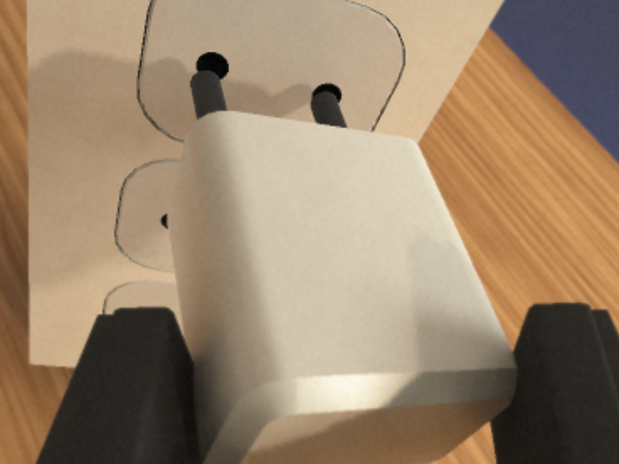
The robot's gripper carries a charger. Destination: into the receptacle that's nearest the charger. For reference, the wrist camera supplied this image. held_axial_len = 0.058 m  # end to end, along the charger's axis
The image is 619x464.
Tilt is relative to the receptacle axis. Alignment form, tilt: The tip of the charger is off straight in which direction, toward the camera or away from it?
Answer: The tip is off straight by 2.8° toward the camera.
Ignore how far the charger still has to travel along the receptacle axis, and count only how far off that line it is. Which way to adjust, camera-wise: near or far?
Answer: Far.
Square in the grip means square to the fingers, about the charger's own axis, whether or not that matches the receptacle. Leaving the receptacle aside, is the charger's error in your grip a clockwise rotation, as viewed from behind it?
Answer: Yes
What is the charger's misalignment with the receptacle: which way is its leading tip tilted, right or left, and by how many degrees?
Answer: Left, 7.5 degrees
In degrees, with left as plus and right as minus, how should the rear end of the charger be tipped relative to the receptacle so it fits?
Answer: +7.5°
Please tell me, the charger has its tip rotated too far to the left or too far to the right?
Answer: Too far to the left.
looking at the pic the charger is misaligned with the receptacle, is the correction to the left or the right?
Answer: to the right
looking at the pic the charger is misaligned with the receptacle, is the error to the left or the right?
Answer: to the left
